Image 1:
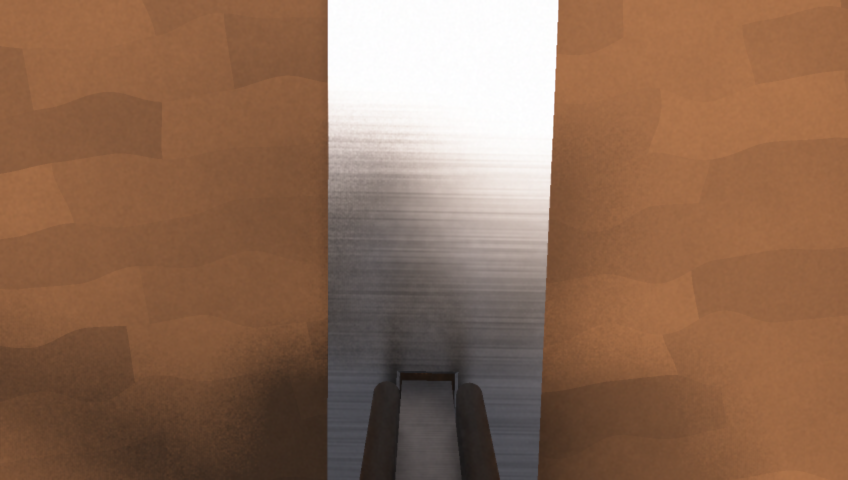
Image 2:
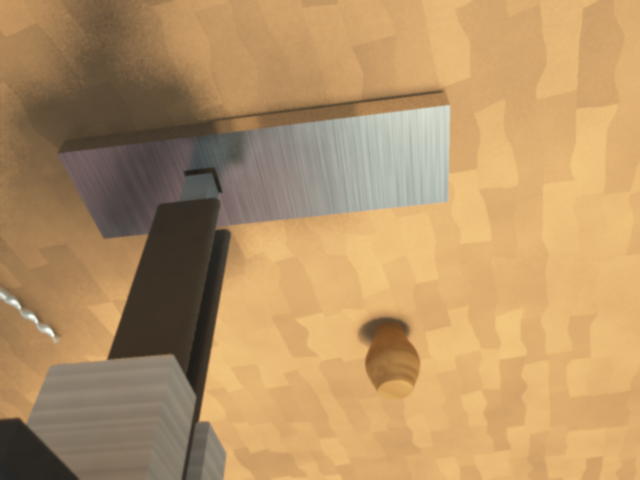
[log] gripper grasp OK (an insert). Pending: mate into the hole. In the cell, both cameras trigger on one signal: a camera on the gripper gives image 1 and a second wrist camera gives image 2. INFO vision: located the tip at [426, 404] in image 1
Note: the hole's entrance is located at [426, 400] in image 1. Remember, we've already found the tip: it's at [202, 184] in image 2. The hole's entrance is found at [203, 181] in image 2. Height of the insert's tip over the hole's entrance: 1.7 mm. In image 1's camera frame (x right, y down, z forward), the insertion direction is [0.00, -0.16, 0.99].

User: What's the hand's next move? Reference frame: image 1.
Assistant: It's lined up and straight, so push it straight in.
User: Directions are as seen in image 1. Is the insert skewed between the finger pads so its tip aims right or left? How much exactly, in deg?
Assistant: 0°
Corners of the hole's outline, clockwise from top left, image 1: [399, 373], [455, 374], [453, 427], [398, 426]
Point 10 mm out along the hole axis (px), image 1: [427, 423]
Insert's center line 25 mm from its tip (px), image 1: [427, 471]
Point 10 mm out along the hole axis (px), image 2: [198, 203]
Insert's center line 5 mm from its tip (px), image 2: [200, 195]
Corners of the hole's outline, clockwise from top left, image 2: [185, 171], [214, 168], [221, 191], [193, 194]
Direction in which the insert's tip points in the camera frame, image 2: [0.00, -0.68, 0.73]
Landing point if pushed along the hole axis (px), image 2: [203, 181]
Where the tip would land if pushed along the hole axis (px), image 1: [426, 400]
